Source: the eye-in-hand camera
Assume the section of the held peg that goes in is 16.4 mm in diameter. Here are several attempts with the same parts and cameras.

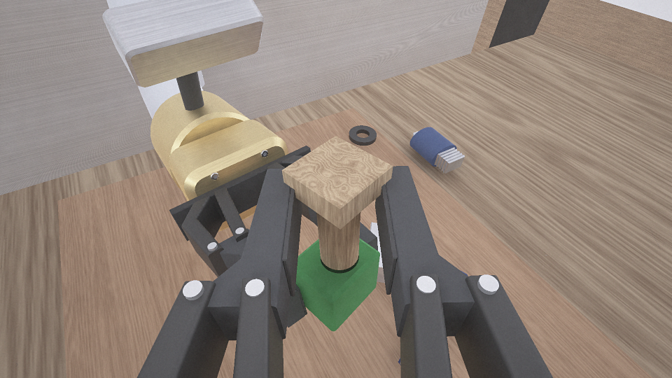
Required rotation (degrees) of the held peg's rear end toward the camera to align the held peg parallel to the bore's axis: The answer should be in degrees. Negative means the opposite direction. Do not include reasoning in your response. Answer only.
0.0
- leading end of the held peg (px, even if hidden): [339, 256]
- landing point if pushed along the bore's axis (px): [339, 256]
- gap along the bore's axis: 0.1 mm

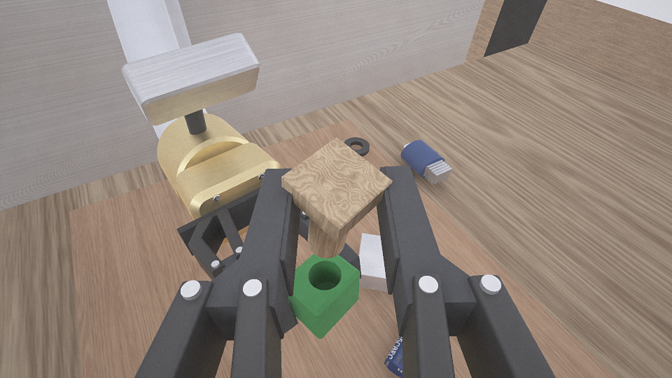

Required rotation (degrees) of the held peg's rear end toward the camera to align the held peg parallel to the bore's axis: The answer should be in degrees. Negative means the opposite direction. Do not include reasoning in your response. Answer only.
-12.8
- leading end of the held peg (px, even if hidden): [325, 242]
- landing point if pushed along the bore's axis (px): [328, 274]
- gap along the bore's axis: 26.3 mm
